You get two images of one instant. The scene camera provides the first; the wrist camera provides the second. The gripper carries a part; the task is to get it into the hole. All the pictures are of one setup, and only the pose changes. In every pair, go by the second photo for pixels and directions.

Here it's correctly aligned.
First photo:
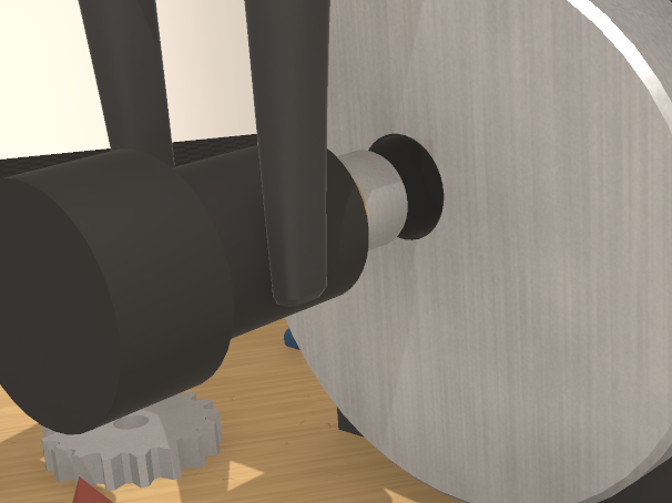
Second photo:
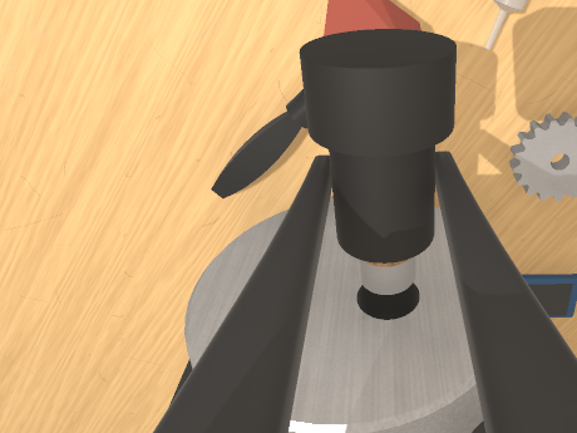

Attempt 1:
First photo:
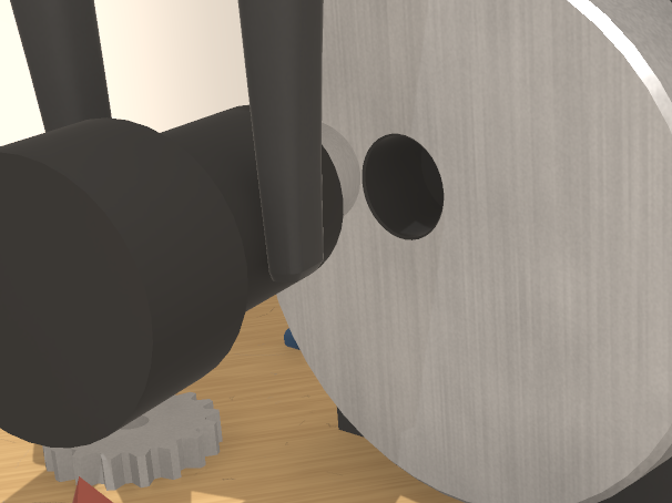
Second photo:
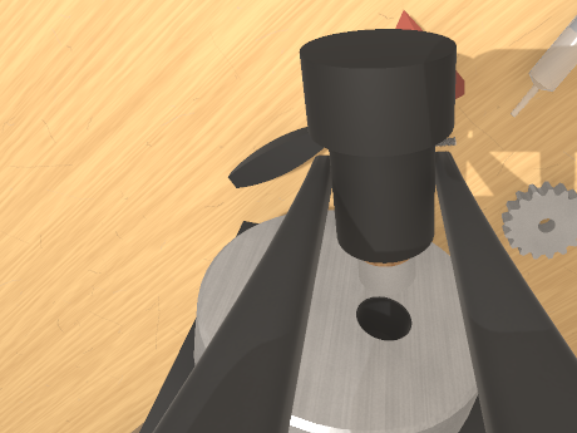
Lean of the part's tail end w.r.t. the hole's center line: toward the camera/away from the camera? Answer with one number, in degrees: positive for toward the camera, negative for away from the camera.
3
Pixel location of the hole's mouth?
(384, 317)

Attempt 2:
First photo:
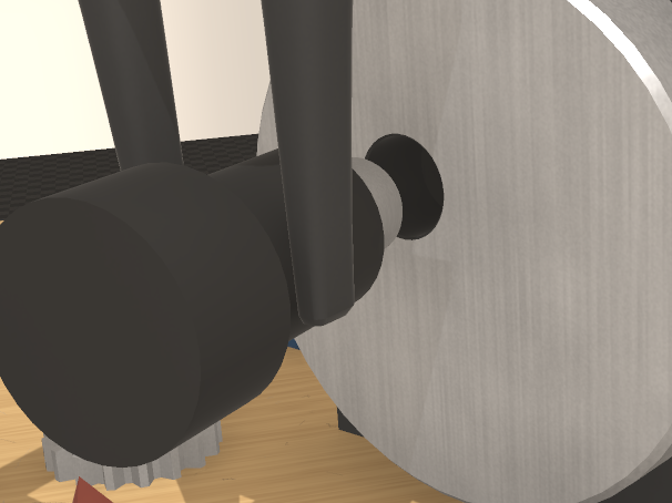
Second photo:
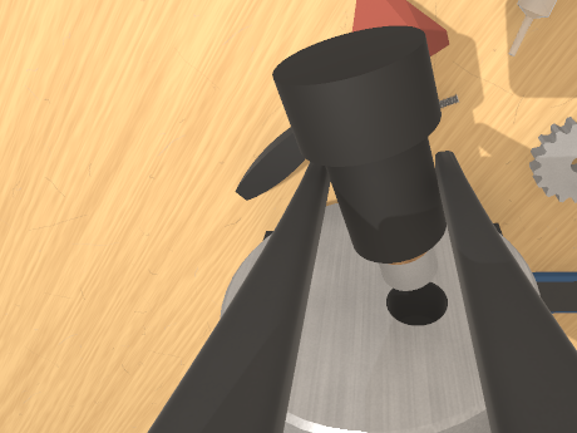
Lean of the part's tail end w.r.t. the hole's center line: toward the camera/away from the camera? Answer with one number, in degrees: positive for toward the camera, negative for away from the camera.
1
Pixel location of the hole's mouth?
(417, 301)
